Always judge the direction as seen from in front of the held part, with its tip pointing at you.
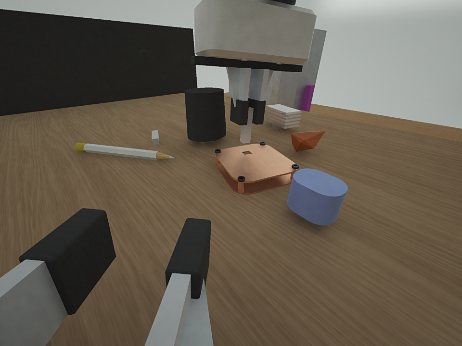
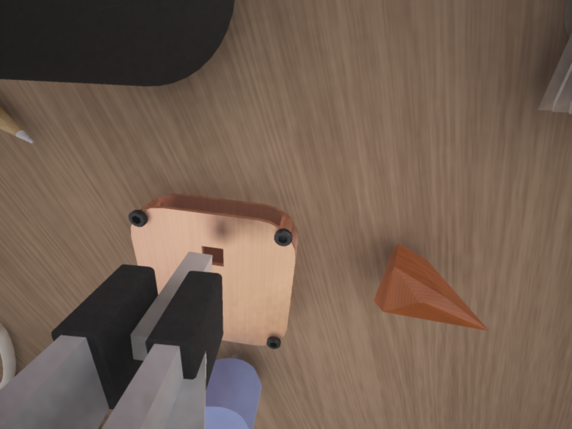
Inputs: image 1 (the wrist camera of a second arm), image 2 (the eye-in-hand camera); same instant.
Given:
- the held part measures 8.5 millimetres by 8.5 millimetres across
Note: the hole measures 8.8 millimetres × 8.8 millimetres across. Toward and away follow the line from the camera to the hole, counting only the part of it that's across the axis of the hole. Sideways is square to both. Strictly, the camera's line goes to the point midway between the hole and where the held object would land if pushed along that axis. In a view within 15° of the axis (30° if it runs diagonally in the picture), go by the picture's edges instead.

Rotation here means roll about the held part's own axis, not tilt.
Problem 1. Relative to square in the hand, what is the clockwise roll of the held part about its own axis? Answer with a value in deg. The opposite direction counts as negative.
-4
